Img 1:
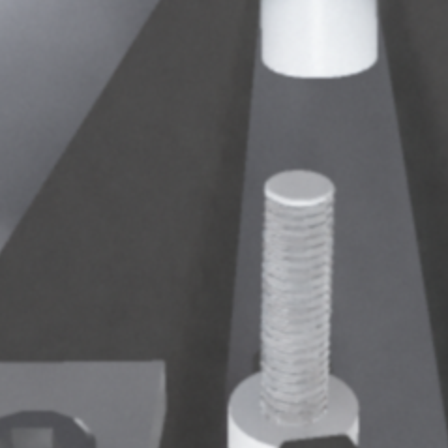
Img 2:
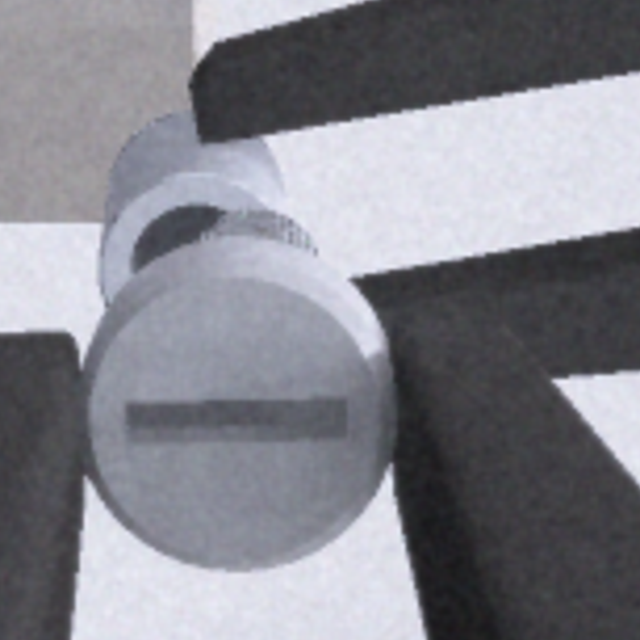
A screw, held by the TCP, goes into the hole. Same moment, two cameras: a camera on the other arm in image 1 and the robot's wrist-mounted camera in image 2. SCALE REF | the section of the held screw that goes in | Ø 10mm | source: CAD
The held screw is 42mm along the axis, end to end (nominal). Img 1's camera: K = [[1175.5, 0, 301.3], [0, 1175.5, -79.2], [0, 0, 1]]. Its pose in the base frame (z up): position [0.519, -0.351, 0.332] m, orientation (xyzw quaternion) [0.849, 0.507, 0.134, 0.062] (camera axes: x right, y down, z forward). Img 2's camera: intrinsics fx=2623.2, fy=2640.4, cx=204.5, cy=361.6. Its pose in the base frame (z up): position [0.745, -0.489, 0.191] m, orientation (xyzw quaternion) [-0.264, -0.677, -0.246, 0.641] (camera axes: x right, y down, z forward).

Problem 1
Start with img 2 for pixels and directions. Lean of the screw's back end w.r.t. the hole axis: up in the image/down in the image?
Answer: Up
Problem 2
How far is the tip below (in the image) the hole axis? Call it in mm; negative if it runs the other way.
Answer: -4
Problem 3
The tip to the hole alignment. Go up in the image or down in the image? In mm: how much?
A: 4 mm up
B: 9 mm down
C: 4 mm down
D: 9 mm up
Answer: C
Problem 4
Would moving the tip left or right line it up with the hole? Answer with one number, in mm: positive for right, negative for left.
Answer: -4
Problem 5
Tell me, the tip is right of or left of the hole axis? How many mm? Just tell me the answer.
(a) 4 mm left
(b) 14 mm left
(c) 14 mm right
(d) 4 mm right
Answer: d
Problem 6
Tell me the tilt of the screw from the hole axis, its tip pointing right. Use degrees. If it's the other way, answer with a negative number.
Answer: 3
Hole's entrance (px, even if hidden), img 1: (319, 59)
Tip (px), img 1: (299, 185)
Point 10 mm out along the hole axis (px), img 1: (321, 127)
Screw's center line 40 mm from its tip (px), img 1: (293, 434)
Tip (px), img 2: (255, 271)
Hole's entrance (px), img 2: (197, 271)
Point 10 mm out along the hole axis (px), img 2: (197, 302)
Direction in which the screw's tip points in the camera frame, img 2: [0.05, -0.24, 0.97]
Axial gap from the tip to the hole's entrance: 17 mm
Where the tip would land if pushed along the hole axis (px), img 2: (250, 221)
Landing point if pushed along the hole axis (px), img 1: (296, 71)
